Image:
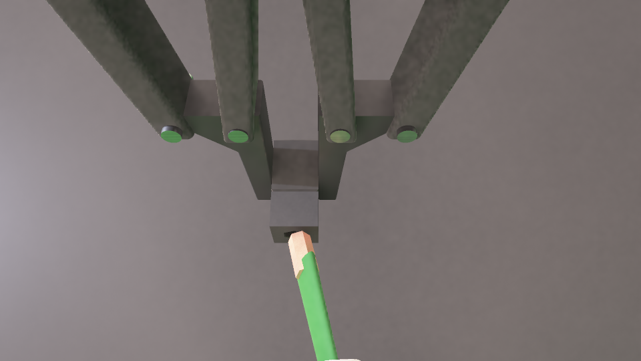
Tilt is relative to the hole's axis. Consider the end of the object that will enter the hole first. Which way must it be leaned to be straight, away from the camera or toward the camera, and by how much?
Toward the camera, 22°
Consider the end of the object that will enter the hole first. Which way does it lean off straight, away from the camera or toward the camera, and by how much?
Away from the camera, 22°
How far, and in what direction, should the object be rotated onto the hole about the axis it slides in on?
22 degrees counterclockwise
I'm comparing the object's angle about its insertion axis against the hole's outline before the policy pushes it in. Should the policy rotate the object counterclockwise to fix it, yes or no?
Yes.
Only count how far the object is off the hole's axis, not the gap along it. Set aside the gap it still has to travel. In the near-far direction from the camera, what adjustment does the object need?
Move it farther from the camera.
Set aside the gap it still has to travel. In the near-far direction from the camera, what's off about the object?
It's too near the camera.
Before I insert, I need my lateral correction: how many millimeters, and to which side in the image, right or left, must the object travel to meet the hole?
1.1 mm, left
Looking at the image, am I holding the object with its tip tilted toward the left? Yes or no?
Yes
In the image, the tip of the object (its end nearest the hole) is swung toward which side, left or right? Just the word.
left
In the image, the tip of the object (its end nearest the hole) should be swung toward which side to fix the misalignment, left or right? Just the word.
right
